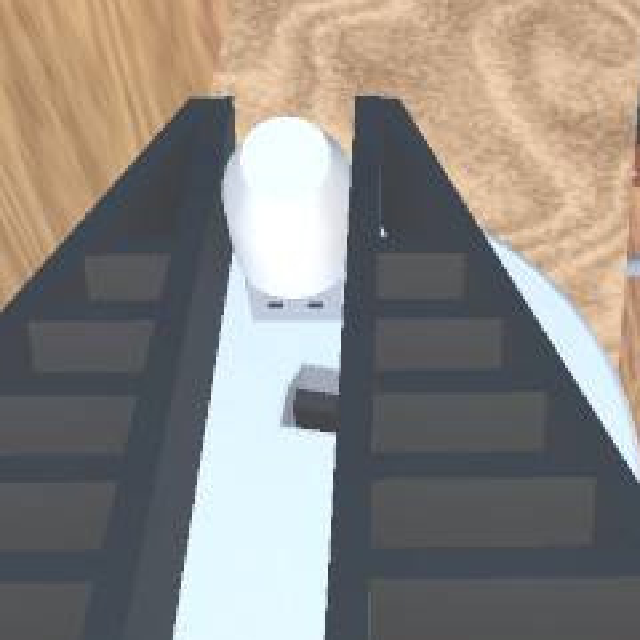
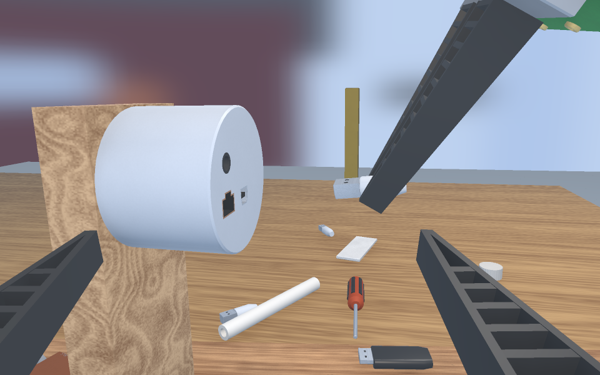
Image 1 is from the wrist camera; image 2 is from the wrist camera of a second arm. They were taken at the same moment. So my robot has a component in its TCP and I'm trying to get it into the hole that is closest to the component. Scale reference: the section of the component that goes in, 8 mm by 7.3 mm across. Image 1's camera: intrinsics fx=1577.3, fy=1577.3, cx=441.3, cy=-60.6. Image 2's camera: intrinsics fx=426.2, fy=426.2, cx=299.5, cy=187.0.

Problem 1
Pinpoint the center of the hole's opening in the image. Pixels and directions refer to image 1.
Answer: (321, 399)
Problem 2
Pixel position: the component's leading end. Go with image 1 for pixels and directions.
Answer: (298, 282)
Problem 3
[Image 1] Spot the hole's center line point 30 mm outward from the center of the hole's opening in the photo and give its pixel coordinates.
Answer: (311, 298)
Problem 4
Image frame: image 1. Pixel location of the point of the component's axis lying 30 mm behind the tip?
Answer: (286, 167)
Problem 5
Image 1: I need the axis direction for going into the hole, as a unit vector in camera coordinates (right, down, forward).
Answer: [-0.03, 0.58, 0.82]
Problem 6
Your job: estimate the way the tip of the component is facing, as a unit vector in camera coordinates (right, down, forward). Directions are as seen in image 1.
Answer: [-0.05, 0.48, 0.88]
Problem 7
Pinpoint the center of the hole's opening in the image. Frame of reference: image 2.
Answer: (244, 195)
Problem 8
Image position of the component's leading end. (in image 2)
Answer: (335, 189)
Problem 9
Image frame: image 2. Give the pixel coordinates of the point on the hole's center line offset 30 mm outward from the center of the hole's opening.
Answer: (303, 198)
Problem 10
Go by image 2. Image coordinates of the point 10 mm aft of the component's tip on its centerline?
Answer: (356, 188)
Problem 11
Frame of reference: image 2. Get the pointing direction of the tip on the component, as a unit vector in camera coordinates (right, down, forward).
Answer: [-0.96, 0.07, 0.28]
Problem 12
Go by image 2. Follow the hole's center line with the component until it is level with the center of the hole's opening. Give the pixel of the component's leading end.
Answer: (243, 186)
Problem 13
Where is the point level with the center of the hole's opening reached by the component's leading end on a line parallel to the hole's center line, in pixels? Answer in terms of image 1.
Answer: (316, 439)
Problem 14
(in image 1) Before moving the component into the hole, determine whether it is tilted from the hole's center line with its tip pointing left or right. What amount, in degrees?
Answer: Left, 0.1 degrees
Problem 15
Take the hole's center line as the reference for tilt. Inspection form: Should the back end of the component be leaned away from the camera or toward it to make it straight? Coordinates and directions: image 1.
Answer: The back end should be leaned 6.7° away from the camera.
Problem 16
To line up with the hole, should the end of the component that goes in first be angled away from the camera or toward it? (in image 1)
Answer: toward
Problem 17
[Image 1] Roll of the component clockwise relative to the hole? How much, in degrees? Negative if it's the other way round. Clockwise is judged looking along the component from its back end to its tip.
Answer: -8.6
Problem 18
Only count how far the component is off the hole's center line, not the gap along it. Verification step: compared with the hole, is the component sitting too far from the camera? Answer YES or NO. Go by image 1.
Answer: NO
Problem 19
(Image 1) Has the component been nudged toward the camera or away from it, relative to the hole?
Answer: Toward it
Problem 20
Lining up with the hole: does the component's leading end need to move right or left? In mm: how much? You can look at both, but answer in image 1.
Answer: Right, 1.0 mm
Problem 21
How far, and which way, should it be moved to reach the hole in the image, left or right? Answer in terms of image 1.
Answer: 1.0 mm right
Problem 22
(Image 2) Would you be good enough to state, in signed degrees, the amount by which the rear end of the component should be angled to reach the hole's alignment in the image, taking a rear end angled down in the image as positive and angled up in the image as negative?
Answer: +5.8°
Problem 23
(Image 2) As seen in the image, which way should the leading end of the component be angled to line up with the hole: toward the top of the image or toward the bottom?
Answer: top
